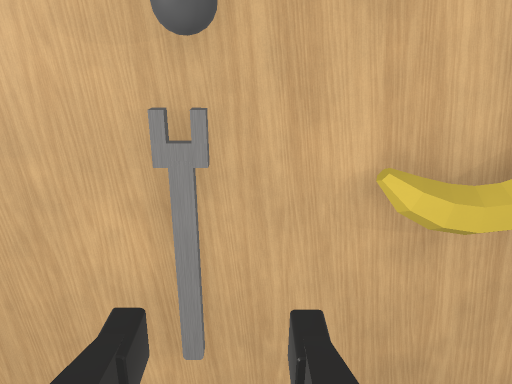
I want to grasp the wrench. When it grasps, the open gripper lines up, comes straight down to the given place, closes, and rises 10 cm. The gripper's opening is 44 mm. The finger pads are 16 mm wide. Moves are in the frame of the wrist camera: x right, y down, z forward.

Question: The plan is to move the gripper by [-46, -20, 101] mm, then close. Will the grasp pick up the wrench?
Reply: No.
